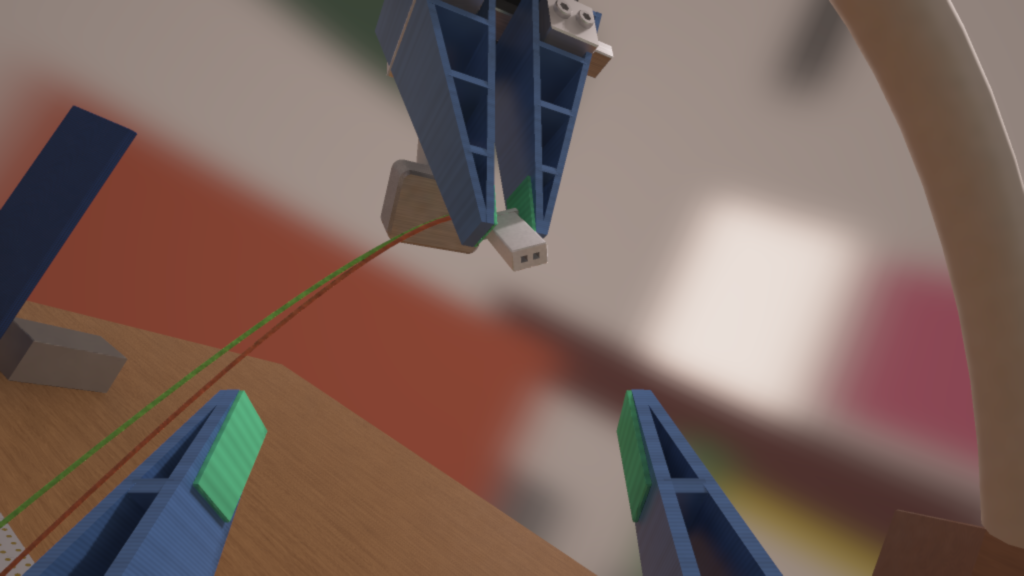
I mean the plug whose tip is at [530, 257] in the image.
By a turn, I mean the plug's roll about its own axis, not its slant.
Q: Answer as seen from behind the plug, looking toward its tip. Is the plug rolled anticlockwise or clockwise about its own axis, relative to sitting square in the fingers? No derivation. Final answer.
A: Clockwise

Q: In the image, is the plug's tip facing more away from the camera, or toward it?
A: Toward

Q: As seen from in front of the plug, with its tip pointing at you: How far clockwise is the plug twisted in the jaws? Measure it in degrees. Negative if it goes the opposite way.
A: -25
